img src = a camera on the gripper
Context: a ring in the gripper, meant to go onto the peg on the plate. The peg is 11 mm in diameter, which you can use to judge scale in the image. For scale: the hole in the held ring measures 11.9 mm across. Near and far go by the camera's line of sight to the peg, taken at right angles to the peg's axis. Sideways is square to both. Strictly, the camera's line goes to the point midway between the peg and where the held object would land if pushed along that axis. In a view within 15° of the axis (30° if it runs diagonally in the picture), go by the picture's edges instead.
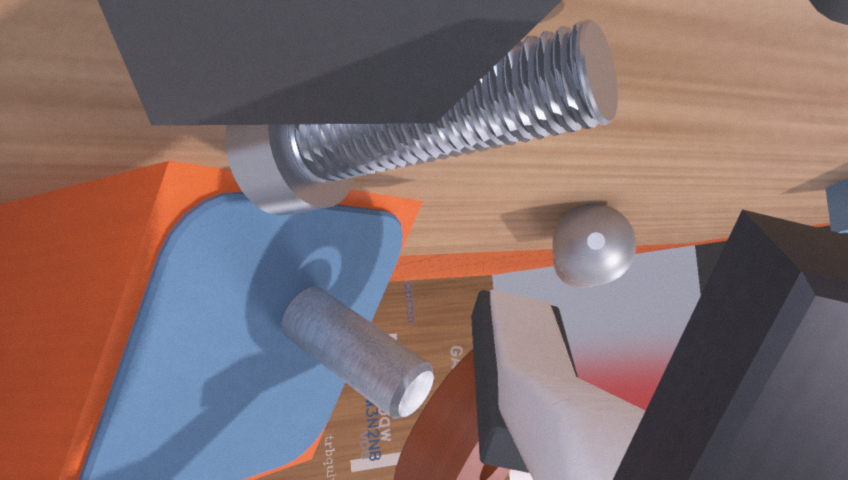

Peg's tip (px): [416, 393]
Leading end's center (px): [455, 416]
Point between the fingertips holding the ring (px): [483, 403]
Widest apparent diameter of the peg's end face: 54 px
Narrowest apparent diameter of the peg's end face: 20 px
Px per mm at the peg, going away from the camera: 2.3
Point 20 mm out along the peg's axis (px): [514, 465]
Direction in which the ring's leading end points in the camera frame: [-0.78, -0.46, 0.43]
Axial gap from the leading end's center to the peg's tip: 7.4 mm
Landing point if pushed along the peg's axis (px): [420, 391]
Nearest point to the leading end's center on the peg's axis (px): [450, 419]
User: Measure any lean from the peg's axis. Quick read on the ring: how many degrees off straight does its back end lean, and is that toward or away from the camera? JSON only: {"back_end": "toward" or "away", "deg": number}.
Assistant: {"back_end": "away", "deg": 3}
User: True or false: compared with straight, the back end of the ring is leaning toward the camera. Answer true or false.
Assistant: false
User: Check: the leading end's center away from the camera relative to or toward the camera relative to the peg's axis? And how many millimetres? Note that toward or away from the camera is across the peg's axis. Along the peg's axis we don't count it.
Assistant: 0.9 mm away
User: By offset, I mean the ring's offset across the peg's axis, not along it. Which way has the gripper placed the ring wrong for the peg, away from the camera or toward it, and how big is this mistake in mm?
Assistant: Away from the camera, 0.9 mm.
